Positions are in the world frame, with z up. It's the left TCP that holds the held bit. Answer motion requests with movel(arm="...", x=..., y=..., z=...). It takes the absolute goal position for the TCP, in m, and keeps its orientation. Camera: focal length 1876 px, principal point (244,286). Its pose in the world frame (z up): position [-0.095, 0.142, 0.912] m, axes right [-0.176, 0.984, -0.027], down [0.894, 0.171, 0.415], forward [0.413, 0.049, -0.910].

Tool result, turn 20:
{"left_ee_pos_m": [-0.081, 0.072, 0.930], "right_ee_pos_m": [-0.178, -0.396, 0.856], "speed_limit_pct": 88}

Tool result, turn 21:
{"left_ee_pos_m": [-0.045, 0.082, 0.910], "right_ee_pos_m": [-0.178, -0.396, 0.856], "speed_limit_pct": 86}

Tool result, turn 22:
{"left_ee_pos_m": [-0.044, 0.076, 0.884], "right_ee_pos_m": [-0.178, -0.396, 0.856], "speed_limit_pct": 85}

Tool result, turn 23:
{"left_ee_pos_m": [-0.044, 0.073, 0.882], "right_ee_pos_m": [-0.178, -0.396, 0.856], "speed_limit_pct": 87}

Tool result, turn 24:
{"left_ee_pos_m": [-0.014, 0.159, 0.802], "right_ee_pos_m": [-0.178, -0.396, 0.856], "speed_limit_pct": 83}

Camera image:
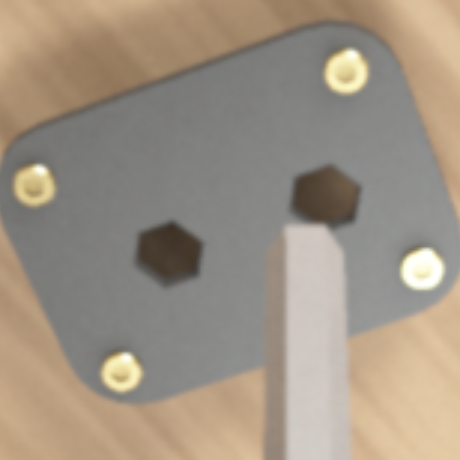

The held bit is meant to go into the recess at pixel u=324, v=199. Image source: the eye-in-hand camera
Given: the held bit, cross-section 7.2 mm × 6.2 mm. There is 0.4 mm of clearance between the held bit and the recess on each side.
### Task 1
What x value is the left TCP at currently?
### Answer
-0.014

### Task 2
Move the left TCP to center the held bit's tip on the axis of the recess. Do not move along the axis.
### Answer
movel(arm="left", x=-0.008, y=0.163, z=0.802)

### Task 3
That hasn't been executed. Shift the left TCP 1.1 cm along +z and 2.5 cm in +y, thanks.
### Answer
movel(arm="left", x=-0.014, y=0.184, z=0.813)

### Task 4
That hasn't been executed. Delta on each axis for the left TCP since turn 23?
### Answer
[0.030, 0.086, -0.080]
